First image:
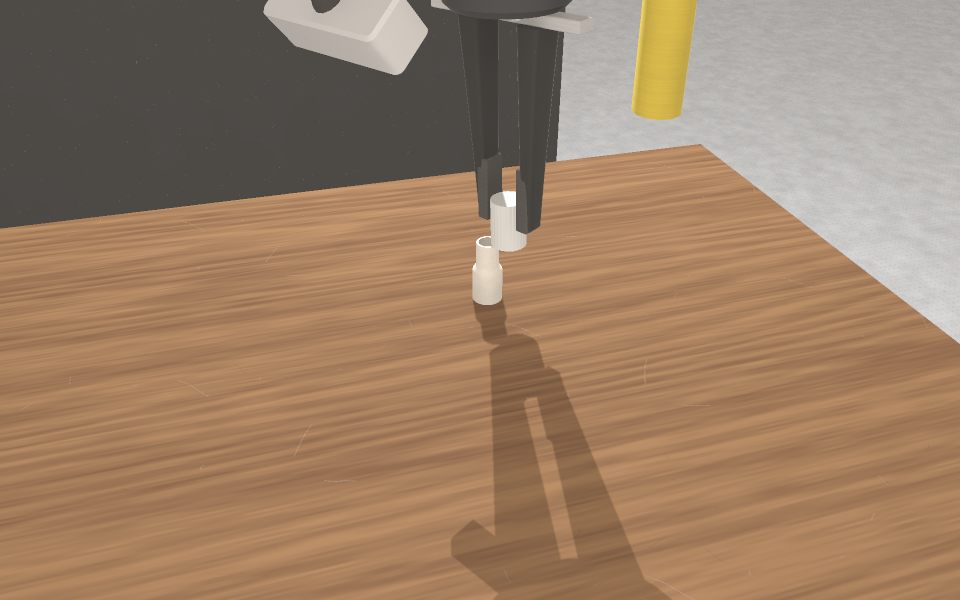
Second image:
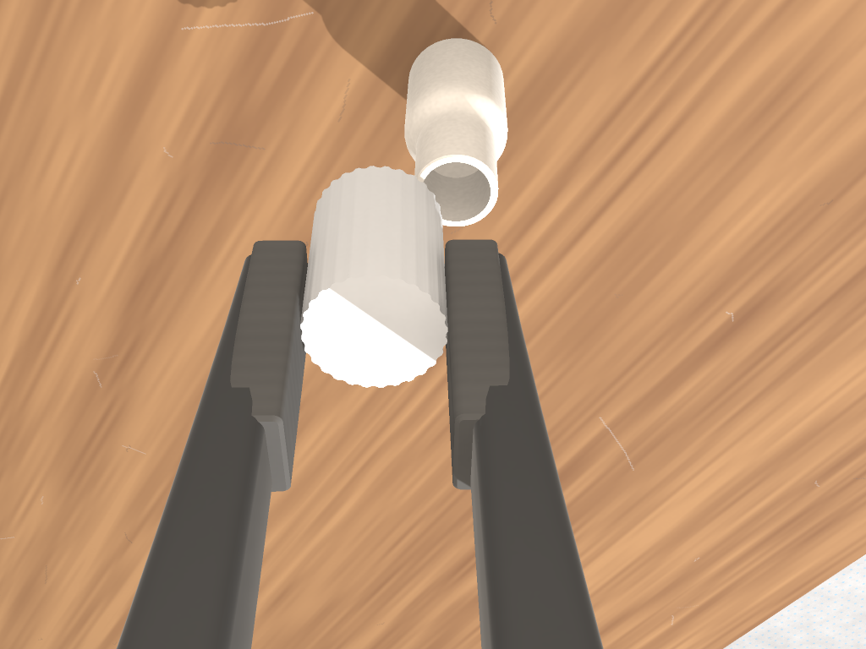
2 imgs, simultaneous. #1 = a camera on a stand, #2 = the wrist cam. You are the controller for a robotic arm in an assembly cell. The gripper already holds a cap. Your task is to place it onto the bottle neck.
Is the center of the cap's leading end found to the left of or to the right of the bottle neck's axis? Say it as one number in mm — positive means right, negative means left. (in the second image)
-12

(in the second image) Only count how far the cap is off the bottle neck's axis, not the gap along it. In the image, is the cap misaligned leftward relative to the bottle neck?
Yes

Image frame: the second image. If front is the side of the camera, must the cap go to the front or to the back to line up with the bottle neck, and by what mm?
To the front, 5 mm.

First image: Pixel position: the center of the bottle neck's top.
[487, 241]

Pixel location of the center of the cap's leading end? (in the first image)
[508, 243]

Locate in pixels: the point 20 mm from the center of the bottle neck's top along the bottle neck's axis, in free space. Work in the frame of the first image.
[488, 210]

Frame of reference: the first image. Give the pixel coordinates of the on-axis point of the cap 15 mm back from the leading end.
[508, 219]

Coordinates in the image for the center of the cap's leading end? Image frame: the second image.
[378, 221]

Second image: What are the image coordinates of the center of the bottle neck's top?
[456, 192]

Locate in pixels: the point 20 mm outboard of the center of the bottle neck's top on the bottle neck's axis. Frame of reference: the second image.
[455, 269]

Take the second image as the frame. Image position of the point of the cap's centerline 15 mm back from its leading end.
[376, 279]

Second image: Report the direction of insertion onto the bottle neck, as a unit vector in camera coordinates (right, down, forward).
[0.02, -0.64, 0.77]

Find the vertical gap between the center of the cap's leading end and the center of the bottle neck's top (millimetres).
2

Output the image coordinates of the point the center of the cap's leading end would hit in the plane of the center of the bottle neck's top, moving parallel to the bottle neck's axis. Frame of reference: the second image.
[379, 213]

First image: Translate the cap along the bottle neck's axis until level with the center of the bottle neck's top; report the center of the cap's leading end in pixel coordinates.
[508, 246]
